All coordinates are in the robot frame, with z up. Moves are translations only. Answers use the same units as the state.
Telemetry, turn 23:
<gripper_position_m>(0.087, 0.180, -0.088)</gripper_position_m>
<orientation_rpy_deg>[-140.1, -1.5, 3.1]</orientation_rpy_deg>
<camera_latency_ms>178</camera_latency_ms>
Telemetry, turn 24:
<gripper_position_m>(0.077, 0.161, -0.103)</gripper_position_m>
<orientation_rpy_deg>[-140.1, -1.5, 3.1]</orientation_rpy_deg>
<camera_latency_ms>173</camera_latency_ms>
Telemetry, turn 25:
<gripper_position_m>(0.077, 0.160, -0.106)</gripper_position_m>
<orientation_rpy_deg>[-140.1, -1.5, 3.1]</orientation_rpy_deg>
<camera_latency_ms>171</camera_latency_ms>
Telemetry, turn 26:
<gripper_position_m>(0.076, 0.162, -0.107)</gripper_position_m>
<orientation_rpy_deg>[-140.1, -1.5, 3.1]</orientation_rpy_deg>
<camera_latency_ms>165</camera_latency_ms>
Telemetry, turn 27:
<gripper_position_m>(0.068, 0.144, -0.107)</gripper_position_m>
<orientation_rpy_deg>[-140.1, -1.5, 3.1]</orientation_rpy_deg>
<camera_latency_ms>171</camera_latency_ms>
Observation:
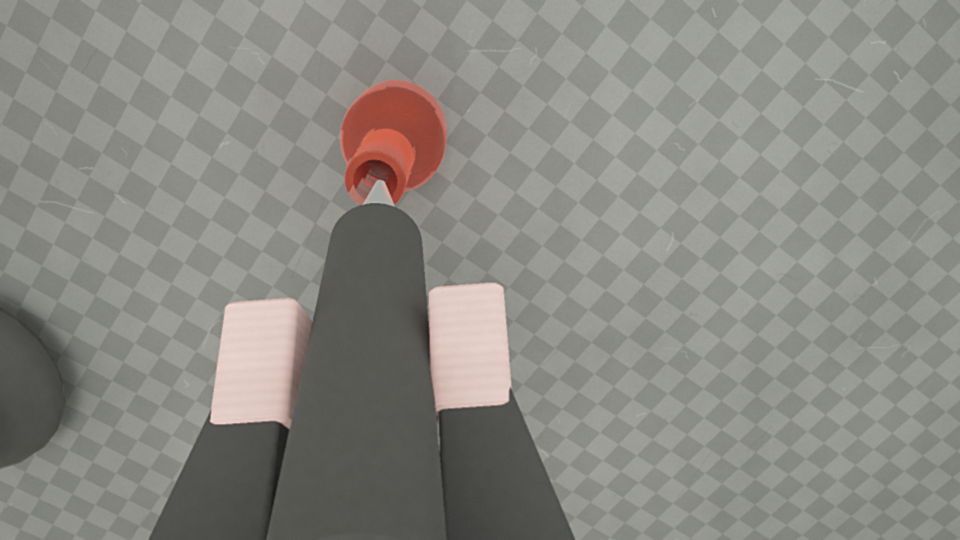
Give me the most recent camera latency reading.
171 ms
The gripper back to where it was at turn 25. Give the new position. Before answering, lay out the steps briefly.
Now at (0.068, 0.144, -0.107)
Move by (0.009, 0.016, 0.001)
x: 0.068 + 0.009 = 0.077
y: 0.144 + 0.016 = 0.160
z: -0.107 + 0.001 = -0.106
=> (0.077, 0.160, -0.106)
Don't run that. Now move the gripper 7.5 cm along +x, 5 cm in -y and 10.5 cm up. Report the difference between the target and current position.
(0.075, -0.050, 0.105)
